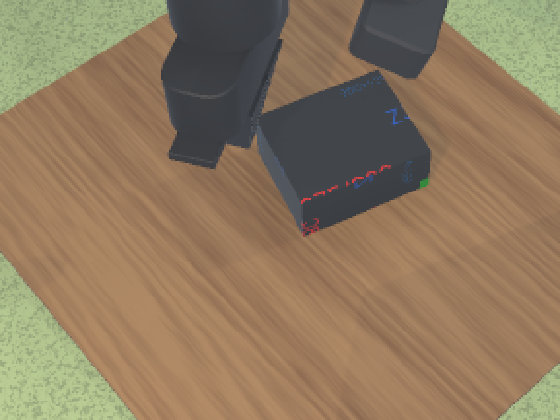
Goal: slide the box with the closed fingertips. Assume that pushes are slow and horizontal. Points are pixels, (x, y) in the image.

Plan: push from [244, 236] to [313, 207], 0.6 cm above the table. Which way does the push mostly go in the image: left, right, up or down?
right

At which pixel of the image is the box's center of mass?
[342, 151]

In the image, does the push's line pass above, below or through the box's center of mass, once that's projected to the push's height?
Below it

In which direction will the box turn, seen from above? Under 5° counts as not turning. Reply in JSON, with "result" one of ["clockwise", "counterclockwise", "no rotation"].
{"result": "counterclockwise"}
